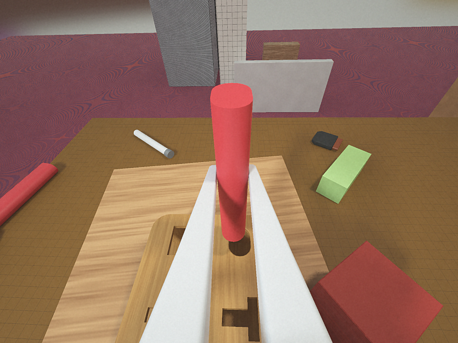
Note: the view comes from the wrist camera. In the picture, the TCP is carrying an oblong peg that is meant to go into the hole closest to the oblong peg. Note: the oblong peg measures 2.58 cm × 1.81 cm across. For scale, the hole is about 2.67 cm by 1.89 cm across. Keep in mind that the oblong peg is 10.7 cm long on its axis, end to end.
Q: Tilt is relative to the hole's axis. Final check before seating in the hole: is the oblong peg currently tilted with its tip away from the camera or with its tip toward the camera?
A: It is tilted with its tip 1.9° toward the camera.
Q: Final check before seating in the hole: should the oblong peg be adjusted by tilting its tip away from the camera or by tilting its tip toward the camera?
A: It should be adjusted by tilting its tip 1.9° away from the camera.
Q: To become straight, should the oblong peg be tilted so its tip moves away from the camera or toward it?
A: It should be tilted so its tip moves away from the camera.
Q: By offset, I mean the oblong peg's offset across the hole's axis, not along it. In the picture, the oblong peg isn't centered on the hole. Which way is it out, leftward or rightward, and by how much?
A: Leftward, 5 mm
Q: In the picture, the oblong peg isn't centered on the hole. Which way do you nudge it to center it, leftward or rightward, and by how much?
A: Rightward, 5 mm
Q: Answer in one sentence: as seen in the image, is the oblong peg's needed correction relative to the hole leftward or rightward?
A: Its needed correction is rightward.
